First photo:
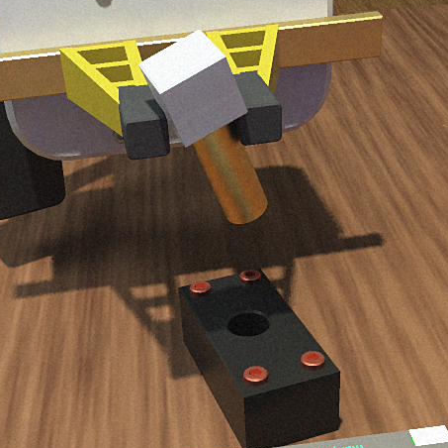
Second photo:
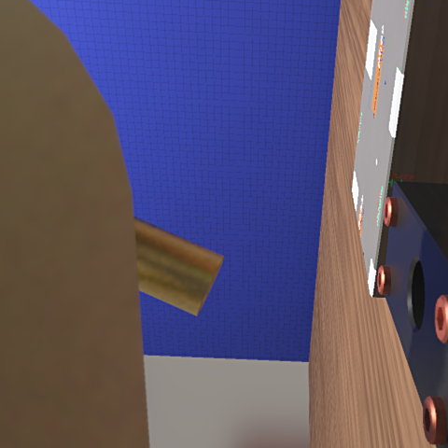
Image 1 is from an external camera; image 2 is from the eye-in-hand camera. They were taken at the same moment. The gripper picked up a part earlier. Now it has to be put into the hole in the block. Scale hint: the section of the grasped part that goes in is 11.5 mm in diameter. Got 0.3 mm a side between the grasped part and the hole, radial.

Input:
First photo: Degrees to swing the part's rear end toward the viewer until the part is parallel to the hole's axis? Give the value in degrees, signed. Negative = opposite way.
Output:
-13

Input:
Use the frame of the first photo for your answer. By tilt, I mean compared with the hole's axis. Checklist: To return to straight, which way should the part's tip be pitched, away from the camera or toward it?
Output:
The tip should be pitched 13° toward the camera.

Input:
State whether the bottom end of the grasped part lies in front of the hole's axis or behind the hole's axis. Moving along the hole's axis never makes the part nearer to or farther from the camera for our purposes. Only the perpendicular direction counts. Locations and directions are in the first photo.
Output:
in front

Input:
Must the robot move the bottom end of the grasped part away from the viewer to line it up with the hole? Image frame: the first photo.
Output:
yes

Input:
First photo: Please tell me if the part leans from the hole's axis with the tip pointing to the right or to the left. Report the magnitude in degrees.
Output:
17° right

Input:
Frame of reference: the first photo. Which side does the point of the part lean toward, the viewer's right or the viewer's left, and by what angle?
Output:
The viewer's right, 17°

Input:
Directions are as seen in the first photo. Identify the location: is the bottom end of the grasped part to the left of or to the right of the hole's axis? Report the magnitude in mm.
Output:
1 mm right

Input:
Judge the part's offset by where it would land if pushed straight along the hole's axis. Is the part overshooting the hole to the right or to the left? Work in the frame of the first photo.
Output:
right
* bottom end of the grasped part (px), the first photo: (246, 208)
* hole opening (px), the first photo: (248, 322)
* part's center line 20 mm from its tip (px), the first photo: (219, 148)
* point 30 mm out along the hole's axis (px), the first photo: (244, 230)
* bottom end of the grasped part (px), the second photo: (210, 285)
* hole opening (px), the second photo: (415, 294)
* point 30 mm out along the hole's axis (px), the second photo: (247, 286)
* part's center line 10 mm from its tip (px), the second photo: (160, 263)
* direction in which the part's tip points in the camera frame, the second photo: [0.91, 0.41, 0.01]
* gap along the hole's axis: 37 mm
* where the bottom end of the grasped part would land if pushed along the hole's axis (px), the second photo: (413, 294)
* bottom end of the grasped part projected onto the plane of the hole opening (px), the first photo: (251, 324)

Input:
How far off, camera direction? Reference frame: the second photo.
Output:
1 mm too far from the camera.

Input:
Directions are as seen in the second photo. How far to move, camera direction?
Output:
1 mm toward the camera.
